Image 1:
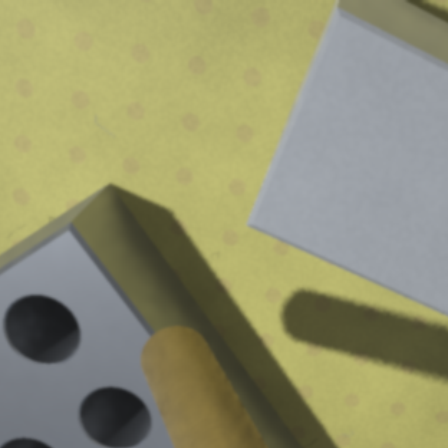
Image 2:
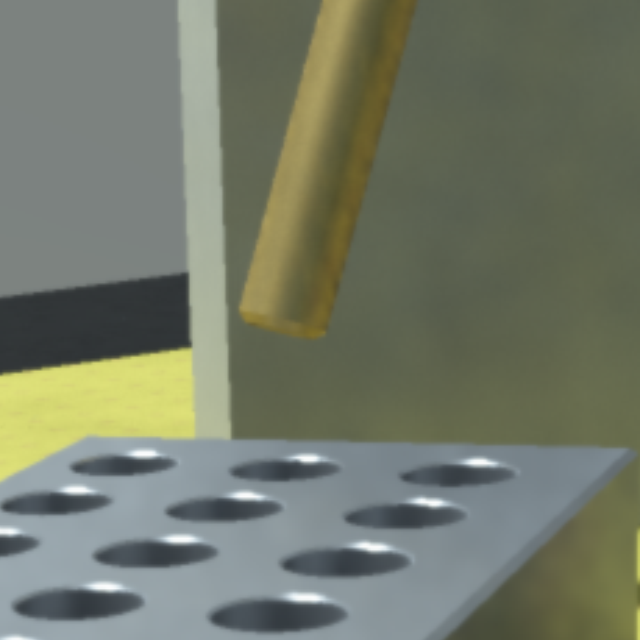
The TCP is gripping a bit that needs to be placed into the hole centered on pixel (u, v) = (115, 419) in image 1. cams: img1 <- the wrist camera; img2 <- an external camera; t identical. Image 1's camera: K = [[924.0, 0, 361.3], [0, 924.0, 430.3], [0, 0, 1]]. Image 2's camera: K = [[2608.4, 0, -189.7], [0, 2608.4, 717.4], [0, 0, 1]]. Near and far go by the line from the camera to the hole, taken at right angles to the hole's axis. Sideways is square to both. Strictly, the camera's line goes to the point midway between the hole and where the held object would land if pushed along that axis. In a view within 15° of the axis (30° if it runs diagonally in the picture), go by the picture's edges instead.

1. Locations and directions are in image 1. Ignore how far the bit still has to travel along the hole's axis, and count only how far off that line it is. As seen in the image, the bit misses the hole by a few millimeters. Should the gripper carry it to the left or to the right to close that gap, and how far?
To the left, 4.8 mm

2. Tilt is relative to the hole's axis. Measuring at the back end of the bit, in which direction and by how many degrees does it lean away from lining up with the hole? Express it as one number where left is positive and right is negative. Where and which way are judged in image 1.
-19°

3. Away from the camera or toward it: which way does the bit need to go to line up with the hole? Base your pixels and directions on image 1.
away
